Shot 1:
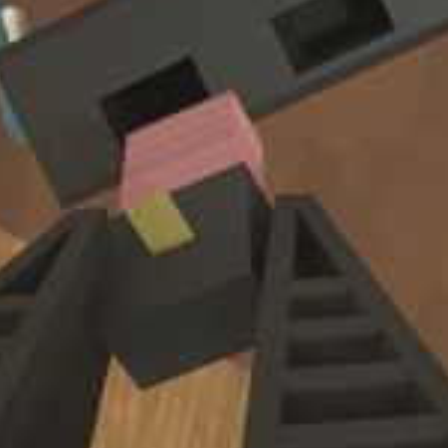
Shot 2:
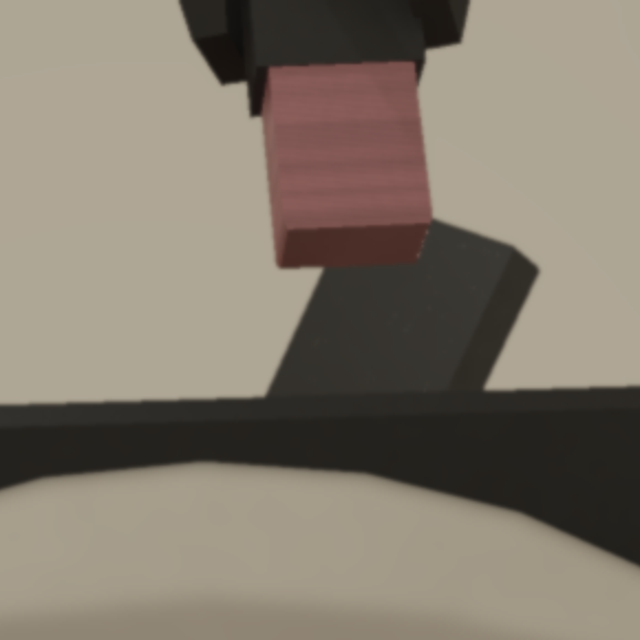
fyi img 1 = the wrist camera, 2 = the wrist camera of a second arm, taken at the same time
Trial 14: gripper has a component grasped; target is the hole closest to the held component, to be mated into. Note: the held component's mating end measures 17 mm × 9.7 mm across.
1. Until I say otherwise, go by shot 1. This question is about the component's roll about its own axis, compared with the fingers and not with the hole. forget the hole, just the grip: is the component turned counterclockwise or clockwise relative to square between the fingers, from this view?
counterclockwise

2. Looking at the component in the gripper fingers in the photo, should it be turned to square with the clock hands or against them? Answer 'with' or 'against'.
with

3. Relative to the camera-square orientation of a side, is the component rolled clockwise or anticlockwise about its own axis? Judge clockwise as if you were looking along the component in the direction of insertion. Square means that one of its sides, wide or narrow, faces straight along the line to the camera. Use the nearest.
Anticlockwise

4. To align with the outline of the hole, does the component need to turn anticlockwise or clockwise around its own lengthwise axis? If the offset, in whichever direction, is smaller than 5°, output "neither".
neither

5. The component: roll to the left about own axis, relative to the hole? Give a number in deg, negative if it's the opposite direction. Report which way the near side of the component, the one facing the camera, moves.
-2.0

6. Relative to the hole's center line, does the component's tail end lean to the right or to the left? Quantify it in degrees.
Right, 9.5°

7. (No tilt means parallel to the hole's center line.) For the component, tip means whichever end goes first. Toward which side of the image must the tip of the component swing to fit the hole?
Right

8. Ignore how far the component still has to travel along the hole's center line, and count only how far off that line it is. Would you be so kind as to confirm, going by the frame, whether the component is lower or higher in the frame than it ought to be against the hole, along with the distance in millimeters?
Lower, 1.5 mm

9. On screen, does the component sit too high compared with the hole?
No

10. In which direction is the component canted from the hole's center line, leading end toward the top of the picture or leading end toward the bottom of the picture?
Up

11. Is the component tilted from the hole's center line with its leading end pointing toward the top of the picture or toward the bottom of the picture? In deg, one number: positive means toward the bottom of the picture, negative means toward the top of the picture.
-20.3
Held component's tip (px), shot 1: (194, 136)
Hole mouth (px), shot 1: (157, 106)
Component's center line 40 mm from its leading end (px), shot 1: (193, 310)
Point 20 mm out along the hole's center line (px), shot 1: (126, 128)
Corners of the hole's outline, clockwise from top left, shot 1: (96, 100), (190, 54), (218, 112), (124, 156)
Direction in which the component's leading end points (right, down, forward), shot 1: [-0.15, -0.48, 0.86]
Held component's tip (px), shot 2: (353, 246)
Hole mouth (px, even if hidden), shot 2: (436, 396)
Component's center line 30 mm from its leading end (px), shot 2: (329, 24)
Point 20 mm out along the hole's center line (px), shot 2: (433, 217)
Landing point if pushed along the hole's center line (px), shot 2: (355, 400)
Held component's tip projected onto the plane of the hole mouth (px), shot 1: (216, 116)

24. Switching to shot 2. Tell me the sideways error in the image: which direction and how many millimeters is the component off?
Left, 9.2 mm
